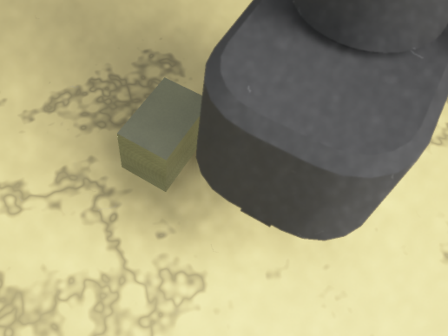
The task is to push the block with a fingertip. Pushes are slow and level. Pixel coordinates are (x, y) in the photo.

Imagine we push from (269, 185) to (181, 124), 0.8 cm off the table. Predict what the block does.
It slides, and turns counterclockwise by about 20° (seen from above).
